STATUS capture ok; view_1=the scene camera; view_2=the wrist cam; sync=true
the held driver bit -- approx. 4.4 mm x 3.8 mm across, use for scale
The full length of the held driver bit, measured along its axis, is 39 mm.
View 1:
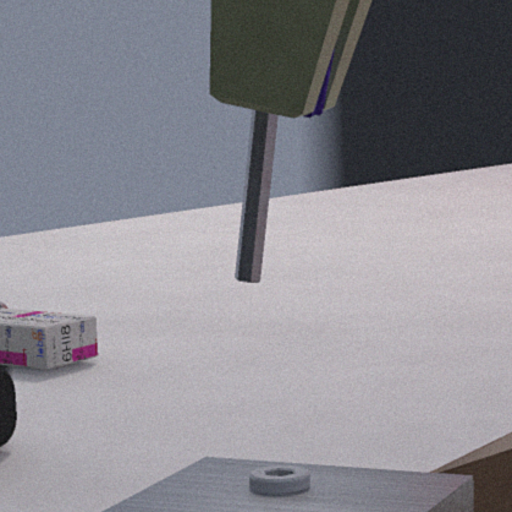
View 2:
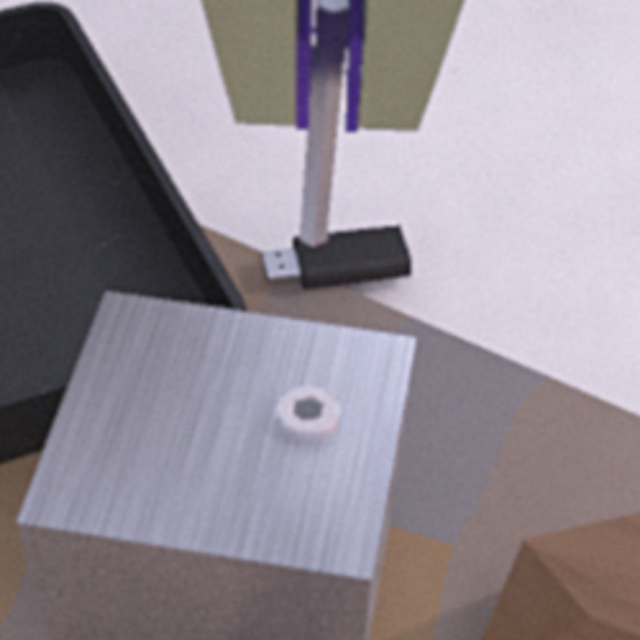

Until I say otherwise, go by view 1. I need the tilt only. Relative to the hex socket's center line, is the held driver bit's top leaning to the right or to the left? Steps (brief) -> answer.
Tip at (247,281)
20 mm back along its center line: (260,156)
If it were straight, that would be at (242,156)
The difference has a component of 18.0 px to the right
At about 6.29 px/mm, that's 18.0 / 6.29 = 2.9 mm
Its top leans asin(2.9 / 20) = 8° that way, so its tip points to the left
Answer: right
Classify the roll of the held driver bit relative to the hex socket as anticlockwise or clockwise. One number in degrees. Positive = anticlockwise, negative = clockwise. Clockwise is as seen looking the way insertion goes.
9
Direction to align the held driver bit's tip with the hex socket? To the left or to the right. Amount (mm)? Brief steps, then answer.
Tip at (247,281), hex socket at (279,472)
Gap along the axis ≈ 31.3 mm
Pushed straight in, it lands at (254,471)
Its miss has a component of 24.9 px to the left
Scale that way ≈ 6.12 px/mm
Offset = 24.9 / 6.12 = 4.1 mm
Answer: right, 4.1 mm
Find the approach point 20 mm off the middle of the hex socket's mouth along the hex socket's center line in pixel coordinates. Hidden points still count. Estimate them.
(275,351)
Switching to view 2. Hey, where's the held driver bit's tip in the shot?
(313,234)
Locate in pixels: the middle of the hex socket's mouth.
(307,408)
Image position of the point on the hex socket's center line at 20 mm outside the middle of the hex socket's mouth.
(310,316)
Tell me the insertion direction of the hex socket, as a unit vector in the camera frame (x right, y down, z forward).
[-0.04, 0.56, 0.83]
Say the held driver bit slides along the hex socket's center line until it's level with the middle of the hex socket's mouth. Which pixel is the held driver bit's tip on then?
(308,387)
